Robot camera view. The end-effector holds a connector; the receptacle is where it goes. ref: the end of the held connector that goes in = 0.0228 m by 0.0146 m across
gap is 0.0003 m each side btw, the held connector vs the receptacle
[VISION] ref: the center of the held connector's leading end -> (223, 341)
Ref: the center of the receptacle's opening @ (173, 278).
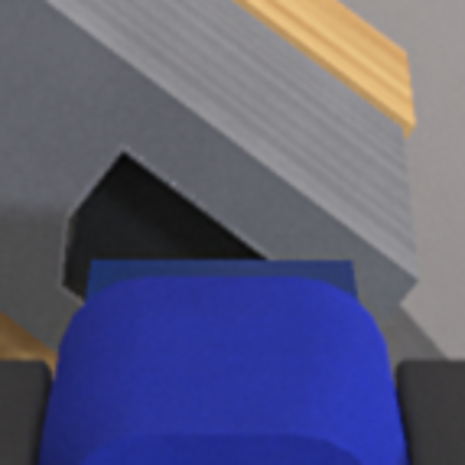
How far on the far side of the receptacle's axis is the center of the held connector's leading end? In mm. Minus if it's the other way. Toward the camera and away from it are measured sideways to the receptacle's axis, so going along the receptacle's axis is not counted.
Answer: -5.1
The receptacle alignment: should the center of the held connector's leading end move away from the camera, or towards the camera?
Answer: away
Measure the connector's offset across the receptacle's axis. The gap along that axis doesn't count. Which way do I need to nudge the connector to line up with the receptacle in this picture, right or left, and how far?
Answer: Left, 5.3 mm
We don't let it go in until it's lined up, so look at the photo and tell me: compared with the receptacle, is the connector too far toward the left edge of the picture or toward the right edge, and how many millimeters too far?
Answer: Toward the right edge, 5.3 mm
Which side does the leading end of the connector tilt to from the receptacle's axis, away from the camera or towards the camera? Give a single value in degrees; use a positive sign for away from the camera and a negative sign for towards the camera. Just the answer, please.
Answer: 6
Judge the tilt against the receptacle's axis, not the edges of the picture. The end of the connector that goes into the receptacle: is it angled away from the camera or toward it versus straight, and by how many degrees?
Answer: Away from the camera, 6°
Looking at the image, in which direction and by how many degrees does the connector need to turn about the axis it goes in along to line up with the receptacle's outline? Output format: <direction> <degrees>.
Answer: clockwise 38
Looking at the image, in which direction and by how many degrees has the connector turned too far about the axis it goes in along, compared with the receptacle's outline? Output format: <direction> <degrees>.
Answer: counterclockwise 38
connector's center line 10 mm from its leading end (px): (223, 401)
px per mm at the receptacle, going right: 10.2
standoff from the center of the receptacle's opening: 17.1 mm
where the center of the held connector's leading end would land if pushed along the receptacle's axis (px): (232, 237)
